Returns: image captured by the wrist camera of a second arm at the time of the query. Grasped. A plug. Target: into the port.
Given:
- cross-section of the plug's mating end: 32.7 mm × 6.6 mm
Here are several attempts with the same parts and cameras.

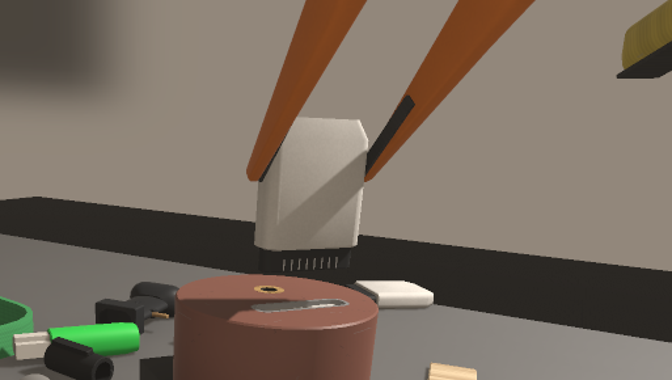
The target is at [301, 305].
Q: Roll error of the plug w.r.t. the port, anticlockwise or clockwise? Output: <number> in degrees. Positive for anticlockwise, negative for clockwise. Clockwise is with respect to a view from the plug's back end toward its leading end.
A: 0

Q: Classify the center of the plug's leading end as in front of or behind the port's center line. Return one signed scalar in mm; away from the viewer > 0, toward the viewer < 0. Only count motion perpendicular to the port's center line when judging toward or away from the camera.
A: 0

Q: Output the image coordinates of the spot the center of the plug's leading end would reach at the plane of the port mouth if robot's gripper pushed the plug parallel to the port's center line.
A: [301, 305]

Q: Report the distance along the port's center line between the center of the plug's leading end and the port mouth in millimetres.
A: 12 mm

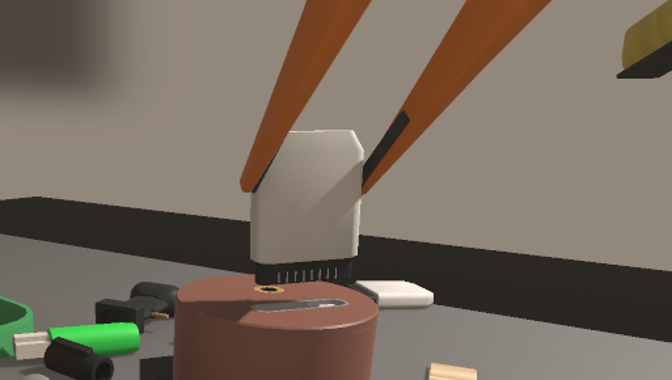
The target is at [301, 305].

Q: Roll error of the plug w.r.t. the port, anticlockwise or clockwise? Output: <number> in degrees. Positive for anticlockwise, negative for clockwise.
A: -8

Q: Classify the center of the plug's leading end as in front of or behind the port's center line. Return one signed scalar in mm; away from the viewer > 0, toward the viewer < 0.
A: 0

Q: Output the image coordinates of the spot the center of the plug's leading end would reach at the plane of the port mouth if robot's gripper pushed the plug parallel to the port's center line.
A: [301, 305]

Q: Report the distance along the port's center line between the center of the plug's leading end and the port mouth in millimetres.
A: 9 mm

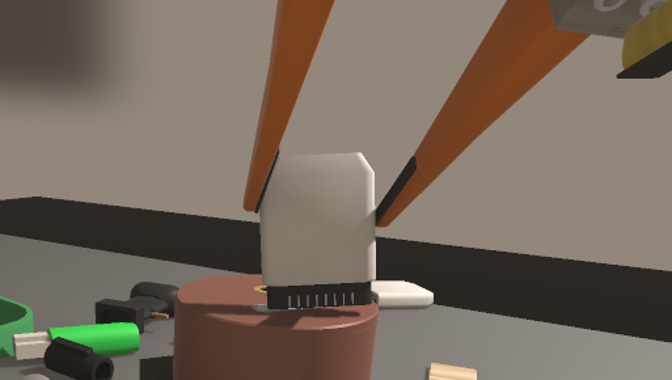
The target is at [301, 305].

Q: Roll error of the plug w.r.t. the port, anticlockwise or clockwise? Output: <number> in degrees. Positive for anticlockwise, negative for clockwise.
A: -22

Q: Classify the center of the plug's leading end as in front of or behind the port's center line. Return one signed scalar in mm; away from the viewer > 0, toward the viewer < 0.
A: -7

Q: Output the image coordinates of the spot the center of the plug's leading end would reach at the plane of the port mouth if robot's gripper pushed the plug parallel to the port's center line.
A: [318, 312]

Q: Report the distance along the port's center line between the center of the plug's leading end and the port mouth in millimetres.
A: 2 mm

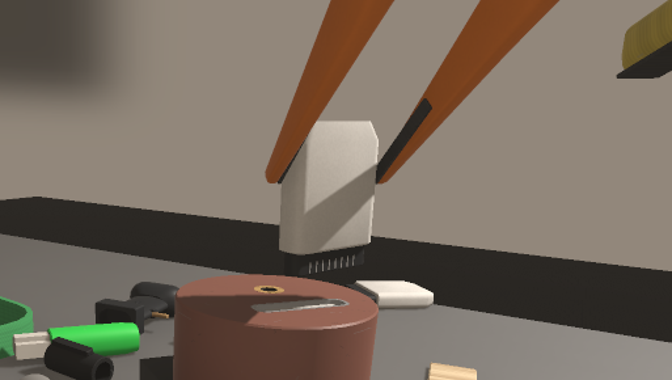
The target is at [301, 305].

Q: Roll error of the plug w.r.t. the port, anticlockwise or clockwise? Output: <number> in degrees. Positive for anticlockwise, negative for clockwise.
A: 11

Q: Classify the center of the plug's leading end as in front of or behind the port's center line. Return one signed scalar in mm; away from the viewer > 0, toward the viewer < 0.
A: 5

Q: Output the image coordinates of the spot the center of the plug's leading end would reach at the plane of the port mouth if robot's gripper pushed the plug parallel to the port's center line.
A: [321, 303]

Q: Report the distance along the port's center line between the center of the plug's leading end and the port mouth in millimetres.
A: 12 mm

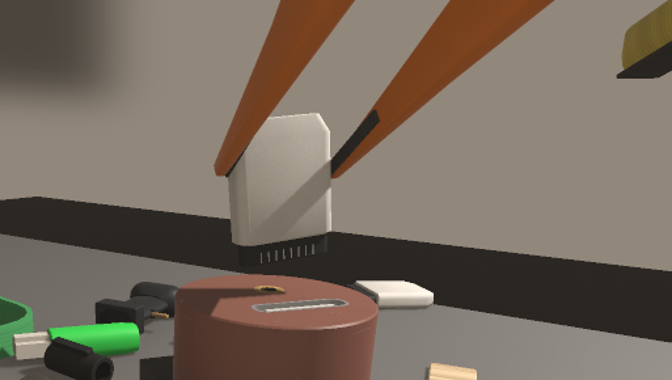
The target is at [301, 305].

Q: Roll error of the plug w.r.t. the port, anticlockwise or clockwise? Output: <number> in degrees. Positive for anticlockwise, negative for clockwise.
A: -3

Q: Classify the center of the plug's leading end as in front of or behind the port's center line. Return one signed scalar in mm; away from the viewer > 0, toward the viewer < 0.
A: 13

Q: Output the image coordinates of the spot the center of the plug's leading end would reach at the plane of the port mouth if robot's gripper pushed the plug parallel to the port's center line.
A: [280, 294]

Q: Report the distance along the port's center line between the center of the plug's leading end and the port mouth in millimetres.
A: 13 mm

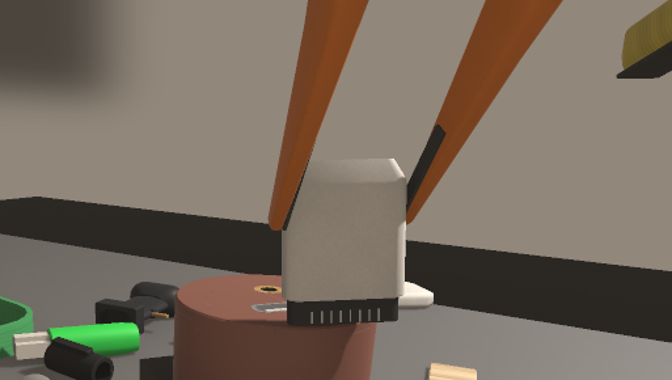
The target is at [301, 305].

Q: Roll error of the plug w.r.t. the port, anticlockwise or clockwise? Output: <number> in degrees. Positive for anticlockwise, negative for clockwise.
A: -20

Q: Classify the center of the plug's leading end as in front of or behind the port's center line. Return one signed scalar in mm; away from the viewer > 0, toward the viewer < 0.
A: -20

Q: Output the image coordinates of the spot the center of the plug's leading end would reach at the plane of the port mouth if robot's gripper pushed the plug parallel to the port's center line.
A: [341, 326]

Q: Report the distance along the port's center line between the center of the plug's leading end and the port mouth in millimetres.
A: 1 mm

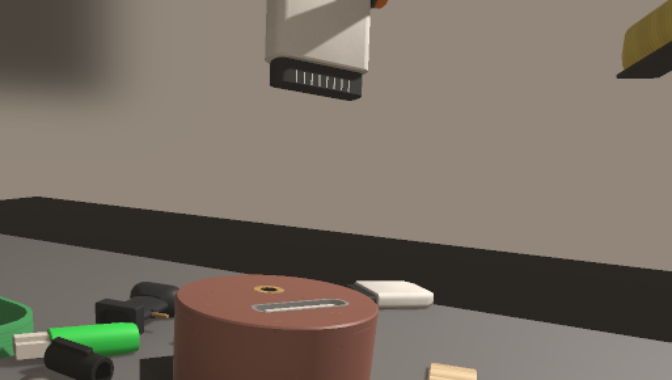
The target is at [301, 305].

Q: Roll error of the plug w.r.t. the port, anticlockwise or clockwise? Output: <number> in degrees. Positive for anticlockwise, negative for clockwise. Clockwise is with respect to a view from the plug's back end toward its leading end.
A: 2

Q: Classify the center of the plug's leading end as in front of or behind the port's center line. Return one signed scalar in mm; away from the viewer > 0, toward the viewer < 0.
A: 9

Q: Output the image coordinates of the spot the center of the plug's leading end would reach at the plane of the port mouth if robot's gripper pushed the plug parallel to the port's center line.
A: [298, 297]

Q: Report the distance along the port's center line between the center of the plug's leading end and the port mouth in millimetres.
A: 67 mm

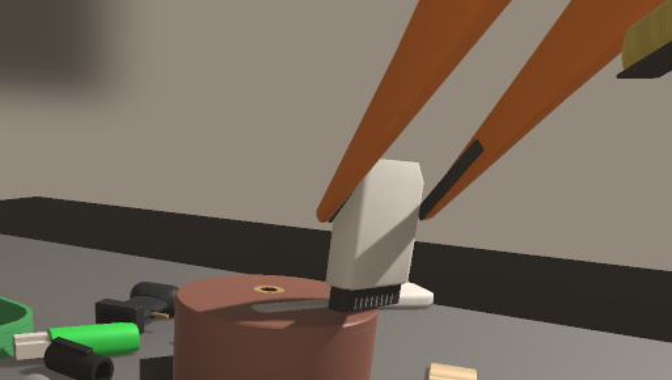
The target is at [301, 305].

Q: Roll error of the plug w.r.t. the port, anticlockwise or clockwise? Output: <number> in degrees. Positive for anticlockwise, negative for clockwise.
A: 17

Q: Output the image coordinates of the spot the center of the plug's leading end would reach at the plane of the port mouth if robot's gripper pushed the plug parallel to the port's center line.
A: [364, 308]

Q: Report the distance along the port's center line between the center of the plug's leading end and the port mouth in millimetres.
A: 1 mm
